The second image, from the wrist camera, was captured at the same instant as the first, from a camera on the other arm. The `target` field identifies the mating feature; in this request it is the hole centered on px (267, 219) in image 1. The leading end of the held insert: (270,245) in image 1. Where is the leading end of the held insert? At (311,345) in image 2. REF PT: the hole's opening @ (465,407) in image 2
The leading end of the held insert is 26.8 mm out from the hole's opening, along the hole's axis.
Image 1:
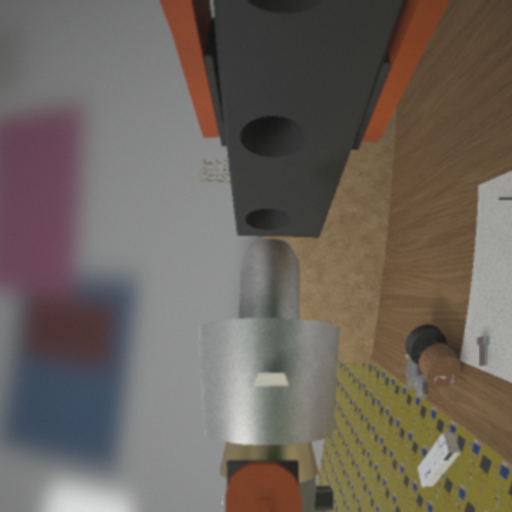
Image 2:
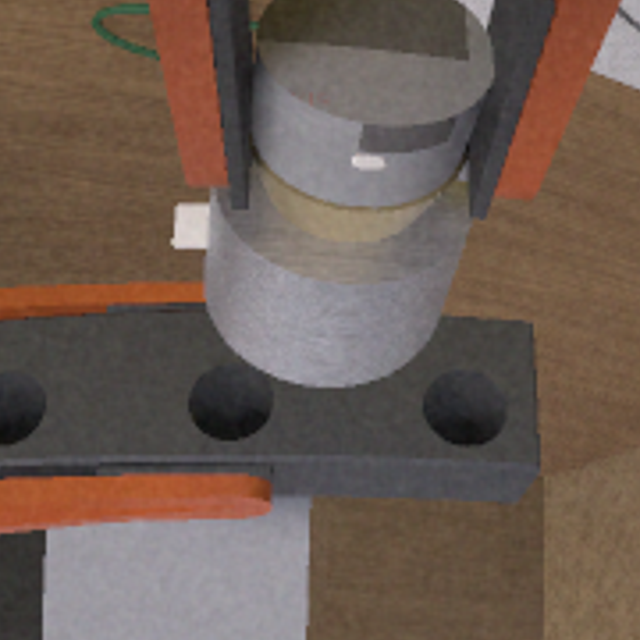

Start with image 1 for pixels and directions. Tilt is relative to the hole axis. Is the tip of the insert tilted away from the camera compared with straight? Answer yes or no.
no

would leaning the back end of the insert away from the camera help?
no

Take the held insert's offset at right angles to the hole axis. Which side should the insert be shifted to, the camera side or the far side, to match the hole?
The far side, 33.3 mm.

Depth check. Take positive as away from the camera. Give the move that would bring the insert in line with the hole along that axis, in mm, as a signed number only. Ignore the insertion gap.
+33.3
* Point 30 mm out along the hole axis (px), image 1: (267,290)
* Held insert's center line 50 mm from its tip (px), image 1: (268,420)
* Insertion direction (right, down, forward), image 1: [-0.01, -0.99, 0.16]
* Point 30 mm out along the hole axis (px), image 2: (492,346)
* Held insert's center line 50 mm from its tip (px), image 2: (344,189)
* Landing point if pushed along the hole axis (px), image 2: (310,401)
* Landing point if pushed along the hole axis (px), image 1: (271,171)
